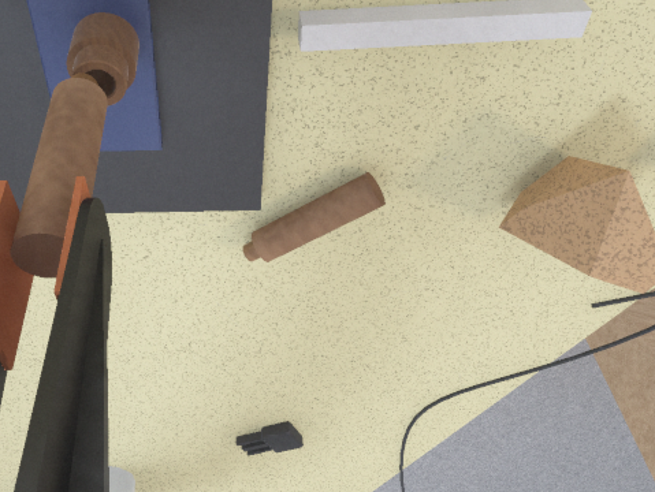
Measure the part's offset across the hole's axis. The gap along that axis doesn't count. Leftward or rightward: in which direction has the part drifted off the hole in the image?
Leftward
